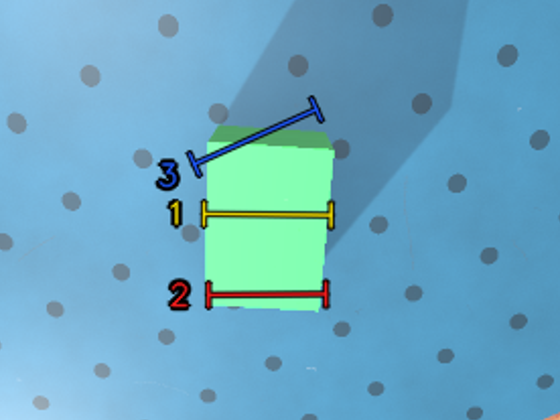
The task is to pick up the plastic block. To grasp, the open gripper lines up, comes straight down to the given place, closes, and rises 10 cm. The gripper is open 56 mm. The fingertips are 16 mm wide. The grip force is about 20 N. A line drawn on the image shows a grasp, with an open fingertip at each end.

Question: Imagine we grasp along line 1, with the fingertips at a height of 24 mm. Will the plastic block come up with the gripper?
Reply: Yes
